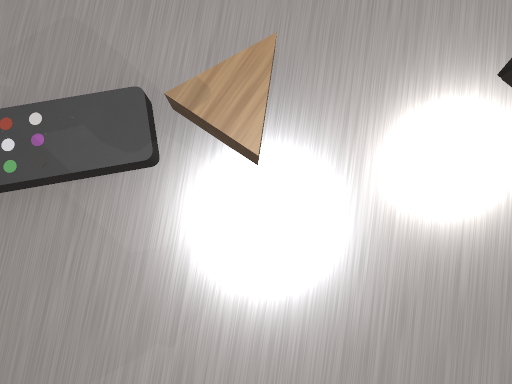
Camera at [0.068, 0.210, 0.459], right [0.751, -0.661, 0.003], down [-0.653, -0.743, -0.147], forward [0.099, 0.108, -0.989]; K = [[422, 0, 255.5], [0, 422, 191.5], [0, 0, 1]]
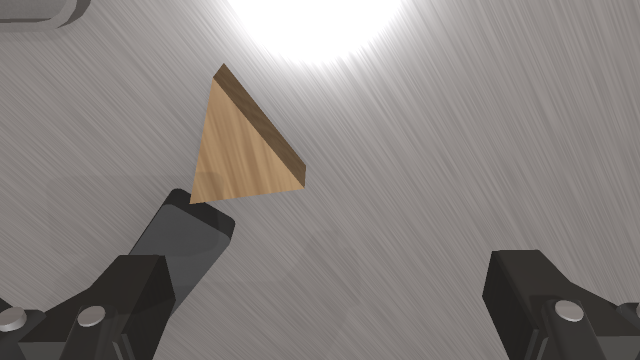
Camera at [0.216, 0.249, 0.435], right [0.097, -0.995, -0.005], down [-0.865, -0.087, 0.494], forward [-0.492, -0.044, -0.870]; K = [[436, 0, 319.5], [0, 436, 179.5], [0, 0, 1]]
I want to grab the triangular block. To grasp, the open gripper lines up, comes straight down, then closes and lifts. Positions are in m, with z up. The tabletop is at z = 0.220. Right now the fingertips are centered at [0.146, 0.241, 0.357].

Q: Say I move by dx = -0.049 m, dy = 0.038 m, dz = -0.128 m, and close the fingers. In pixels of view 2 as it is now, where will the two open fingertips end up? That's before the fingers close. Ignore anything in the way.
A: [177, 178] and [314, 176]

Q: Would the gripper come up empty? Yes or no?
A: No

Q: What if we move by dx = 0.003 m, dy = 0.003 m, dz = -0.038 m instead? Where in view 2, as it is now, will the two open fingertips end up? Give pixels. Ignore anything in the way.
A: [196, 185] and [437, 181]

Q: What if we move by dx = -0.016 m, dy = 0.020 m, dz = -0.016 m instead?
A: [121, 276] and [382, 273]

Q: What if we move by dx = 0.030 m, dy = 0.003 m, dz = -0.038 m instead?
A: [194, 101] and [461, 96]

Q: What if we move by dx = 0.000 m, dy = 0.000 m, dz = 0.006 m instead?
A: [162, 297] and [495, 294]

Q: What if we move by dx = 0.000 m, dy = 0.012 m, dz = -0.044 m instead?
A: [175, 180] and [405, 177]

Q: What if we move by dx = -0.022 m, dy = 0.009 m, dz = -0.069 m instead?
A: [204, 198] and [392, 195]
